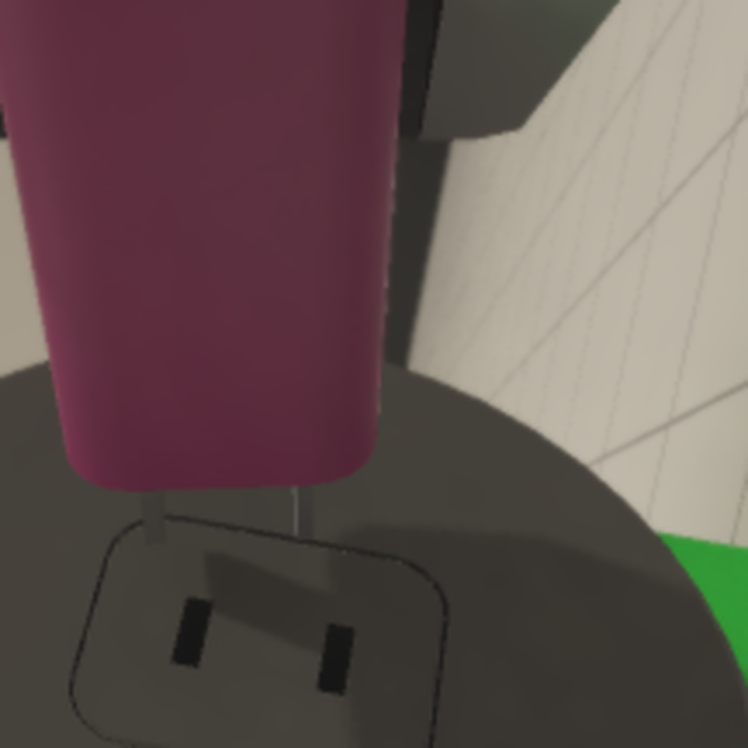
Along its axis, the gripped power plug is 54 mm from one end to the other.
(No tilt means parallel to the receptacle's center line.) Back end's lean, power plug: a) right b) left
b
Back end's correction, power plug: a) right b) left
a
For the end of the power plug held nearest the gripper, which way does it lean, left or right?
left
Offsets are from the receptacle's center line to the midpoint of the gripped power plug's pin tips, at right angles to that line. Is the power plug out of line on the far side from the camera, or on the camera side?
On the far side from the camera, 8.9 mm.
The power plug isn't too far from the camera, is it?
Yes, it is.
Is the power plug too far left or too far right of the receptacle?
left
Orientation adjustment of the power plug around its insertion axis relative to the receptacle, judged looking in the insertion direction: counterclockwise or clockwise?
clockwise
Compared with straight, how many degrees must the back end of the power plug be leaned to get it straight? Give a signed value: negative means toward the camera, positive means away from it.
-4°
